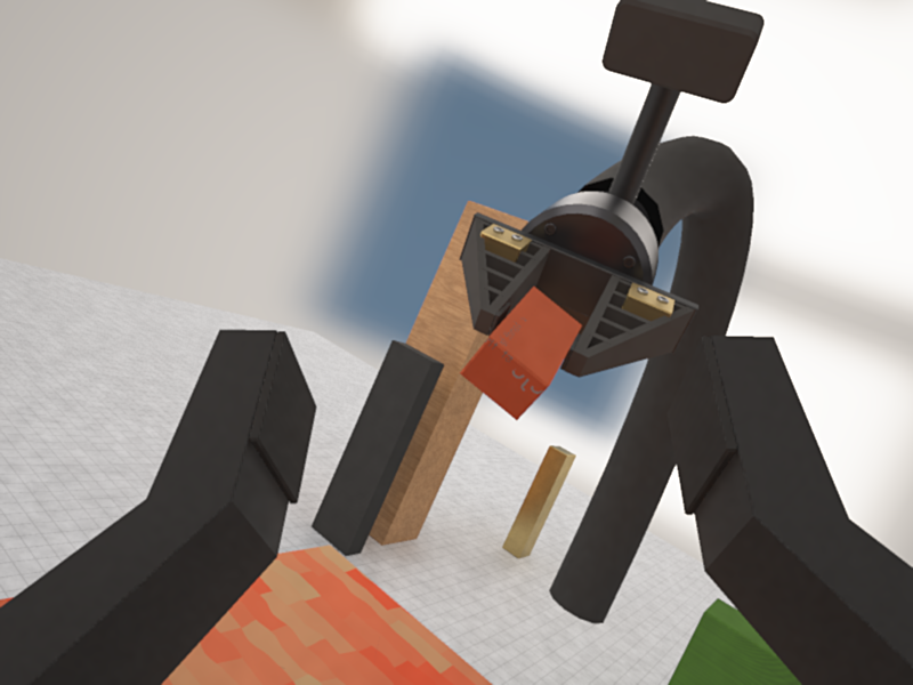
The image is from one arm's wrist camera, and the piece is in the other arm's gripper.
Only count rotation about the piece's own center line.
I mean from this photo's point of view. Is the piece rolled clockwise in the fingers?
yes
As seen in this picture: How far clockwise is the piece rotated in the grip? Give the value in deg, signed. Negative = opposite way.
16
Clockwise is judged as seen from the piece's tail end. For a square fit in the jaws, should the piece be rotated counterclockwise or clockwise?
clockwise
